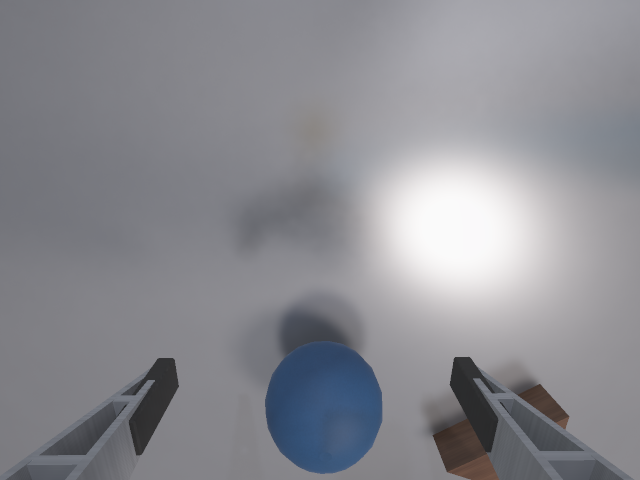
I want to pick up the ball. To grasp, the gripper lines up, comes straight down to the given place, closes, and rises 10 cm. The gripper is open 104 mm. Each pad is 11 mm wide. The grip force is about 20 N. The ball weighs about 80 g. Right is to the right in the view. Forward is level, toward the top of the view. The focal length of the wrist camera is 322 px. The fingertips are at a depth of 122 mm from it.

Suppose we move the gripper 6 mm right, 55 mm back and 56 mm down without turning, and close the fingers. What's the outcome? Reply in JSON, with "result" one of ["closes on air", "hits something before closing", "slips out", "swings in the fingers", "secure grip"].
{"result": "secure grip"}

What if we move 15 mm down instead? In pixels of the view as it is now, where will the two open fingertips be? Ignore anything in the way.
(191, 346) and (436, 345)

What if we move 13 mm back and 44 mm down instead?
(215, 333) and (414, 332)

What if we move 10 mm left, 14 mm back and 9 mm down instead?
(166, 385) and (415, 383)

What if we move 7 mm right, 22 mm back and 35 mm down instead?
(226, 359) and (432, 358)
